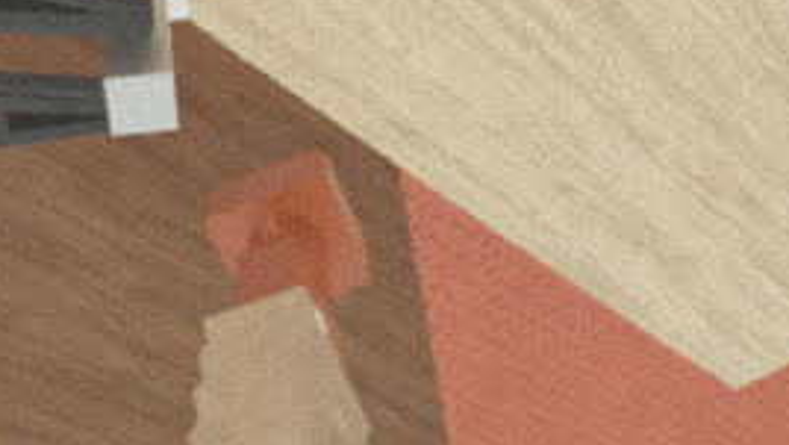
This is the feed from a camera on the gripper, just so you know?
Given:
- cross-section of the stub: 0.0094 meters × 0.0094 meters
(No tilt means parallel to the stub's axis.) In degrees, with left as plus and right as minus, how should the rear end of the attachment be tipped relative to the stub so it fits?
-6°
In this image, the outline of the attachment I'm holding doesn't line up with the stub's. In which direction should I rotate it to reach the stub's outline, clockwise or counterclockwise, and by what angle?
Clockwise, 18°.
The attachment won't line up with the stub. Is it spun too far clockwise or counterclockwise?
It's spun 18° too far counterclockwise.
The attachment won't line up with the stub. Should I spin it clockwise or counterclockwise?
Spin it 18° clockwise.
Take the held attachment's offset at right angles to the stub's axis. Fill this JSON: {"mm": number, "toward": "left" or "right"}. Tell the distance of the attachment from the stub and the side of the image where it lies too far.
{"mm": 18.9, "toward": "right"}
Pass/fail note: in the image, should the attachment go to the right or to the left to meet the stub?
To the left
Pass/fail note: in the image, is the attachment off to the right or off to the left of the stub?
Off to the right
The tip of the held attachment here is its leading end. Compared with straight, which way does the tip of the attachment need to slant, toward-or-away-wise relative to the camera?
Toward the camera
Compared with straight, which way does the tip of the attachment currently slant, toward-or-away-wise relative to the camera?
Away from the camera
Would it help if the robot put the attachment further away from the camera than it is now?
No
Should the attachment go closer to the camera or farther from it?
Closer
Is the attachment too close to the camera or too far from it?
Too far
